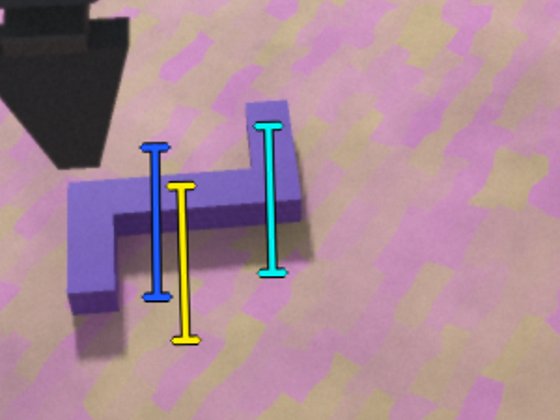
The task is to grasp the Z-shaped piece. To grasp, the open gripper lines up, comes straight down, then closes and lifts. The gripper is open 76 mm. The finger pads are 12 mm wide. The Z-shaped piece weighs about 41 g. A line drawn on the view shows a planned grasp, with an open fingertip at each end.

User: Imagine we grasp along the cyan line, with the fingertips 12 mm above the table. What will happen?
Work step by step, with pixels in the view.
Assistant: Open fingertips: (268, 126) and (272, 272)
Way in: a finger hits the Z-shaped piece at (257, 122).
Answer: A finger hits the Z-shaped piece on the way in.
